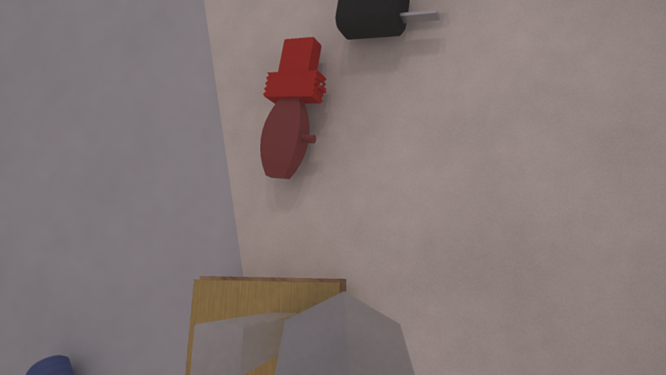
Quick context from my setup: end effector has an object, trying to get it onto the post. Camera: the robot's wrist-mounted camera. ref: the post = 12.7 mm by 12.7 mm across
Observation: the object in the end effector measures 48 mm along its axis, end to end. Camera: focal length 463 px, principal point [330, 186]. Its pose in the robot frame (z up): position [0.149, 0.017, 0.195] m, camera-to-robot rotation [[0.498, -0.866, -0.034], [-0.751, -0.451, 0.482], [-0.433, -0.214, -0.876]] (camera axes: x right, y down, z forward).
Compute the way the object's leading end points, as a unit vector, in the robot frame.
[0.16, 0.57, -0.81]

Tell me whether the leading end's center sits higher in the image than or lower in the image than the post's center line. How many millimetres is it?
higher, 2.2 mm

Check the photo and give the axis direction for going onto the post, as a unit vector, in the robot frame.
[-0.18, 0.29, -0.94]

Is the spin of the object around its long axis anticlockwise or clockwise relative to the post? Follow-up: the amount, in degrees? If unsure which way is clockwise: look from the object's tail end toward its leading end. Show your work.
Across its leading end, its midline runs from [284, 349] to [397, 353]
Matched to the post, that would run from [284, 351] to [397, 351]
So it's rolled about 2° clockwise
So: clockwise, 2°

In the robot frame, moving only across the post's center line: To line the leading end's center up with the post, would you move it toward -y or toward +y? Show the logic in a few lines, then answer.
Move to the right ≈ -32.4 mm, along [0.52, -0.78, -0.34]
Move toward the bottom of the picture ≈ 2.2 mm, along [-0.84, -0.55, -0.01]
y: -32.4 × -0.78 + 2.2 × -0.55 = 24.1 mm
So: +y

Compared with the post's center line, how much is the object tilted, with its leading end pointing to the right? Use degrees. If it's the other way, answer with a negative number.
-5

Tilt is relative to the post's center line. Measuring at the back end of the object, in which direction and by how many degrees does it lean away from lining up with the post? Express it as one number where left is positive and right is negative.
-5°

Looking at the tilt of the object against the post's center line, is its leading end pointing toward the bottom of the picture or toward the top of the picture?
up

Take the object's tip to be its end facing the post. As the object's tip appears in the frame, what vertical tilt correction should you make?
Tip tilted down
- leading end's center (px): [341, 351]
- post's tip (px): [216, 350]
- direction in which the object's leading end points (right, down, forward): [0.00, -0.22, 0.98]
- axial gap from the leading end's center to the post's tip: 17.1 mm
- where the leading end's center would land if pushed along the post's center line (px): [346, 343]
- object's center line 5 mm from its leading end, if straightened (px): [339, 354]
